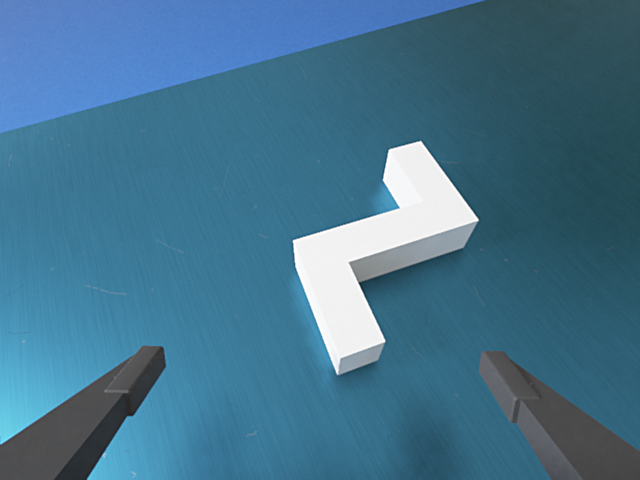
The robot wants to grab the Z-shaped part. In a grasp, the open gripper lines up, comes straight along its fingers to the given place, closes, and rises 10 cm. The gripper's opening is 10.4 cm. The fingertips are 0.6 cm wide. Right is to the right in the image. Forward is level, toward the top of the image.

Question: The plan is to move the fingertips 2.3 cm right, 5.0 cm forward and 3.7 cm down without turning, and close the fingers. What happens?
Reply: It's held firmly, and lifts cleanly.

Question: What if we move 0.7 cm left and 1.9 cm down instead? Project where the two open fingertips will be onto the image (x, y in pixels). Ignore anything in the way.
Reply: (163, 373) and (442, 377)

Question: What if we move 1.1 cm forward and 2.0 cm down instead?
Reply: (188, 344) and (455, 348)

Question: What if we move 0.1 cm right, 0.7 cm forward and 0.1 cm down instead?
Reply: (173, 336) and (476, 341)

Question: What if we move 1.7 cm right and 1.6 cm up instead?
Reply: (204, 339) and (554, 345)

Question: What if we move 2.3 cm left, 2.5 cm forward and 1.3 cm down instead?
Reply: (132, 305) and (396, 308)
